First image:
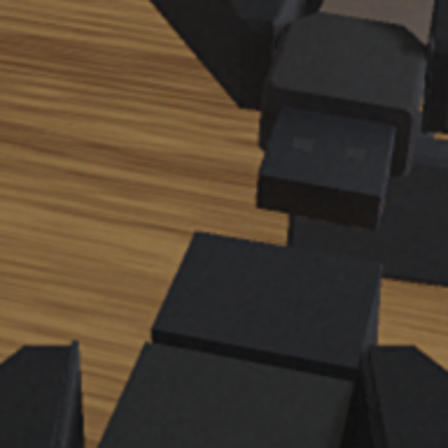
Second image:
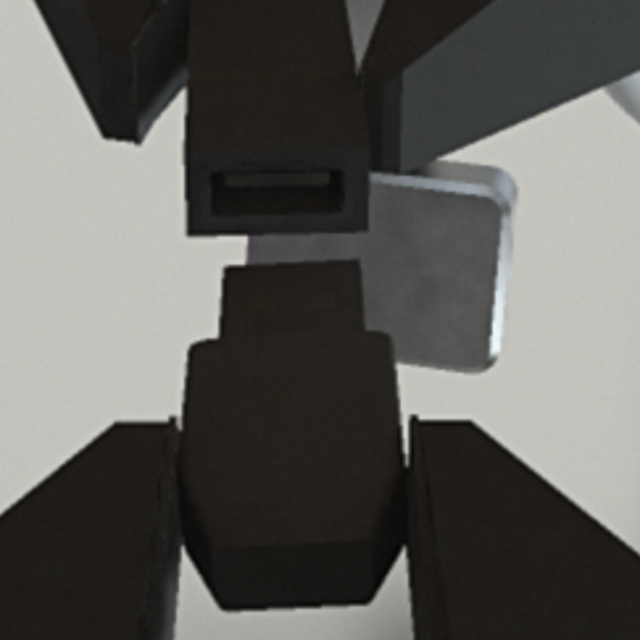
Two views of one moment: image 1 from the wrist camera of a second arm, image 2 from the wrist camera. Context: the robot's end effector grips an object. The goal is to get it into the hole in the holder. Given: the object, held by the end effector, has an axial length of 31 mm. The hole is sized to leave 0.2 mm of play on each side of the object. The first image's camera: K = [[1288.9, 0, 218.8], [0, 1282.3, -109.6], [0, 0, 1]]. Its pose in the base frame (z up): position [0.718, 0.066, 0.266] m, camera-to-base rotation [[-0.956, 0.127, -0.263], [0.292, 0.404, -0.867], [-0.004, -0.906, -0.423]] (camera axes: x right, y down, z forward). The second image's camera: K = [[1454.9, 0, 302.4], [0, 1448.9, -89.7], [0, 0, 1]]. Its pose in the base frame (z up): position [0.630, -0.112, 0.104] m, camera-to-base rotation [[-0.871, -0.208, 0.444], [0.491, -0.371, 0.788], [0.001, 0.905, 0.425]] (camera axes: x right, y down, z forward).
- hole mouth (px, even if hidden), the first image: (286, 288)
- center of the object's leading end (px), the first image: (317, 202)
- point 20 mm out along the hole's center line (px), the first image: (327, 162)
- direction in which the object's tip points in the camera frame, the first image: [-0.22, 0.39, -0.90]
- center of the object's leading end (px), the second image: (293, 281)
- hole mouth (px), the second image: (277, 192)
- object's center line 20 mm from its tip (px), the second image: (293, 450)
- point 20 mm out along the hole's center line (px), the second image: (285, 337)
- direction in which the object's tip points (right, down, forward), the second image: [-0.01, -0.40, 0.92]
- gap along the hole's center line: 9 mm
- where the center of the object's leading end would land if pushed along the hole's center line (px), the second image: (289, 221)
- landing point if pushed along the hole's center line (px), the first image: (298, 261)
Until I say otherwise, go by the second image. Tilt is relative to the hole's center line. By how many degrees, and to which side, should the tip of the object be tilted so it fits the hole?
2° to the left
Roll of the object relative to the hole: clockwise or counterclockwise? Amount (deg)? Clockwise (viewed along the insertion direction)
counterclockwise, 3°
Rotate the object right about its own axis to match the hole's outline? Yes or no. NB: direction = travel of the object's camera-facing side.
yes
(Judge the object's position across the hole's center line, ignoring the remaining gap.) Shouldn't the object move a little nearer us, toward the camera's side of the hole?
Yes
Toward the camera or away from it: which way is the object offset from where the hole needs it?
Away
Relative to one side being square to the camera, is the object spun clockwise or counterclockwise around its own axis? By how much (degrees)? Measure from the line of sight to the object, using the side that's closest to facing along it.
counterclockwise, 3°
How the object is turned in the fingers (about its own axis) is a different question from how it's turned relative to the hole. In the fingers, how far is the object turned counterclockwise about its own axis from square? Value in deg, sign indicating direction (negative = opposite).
3
